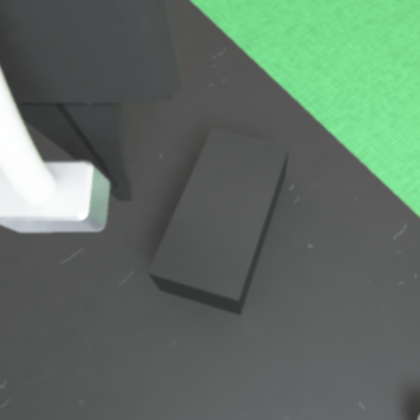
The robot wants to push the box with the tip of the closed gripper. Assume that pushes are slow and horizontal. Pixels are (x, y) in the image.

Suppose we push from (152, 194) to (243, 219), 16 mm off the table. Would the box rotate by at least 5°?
Yes
